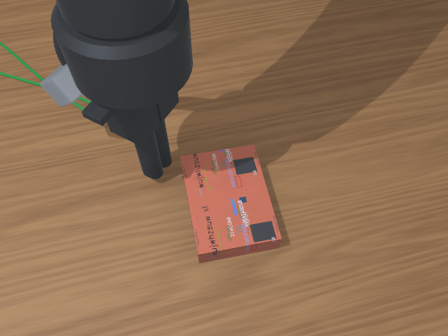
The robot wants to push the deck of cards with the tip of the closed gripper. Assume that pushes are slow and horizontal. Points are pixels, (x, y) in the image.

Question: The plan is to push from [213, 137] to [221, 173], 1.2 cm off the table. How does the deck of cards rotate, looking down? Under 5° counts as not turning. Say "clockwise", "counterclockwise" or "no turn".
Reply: no turn
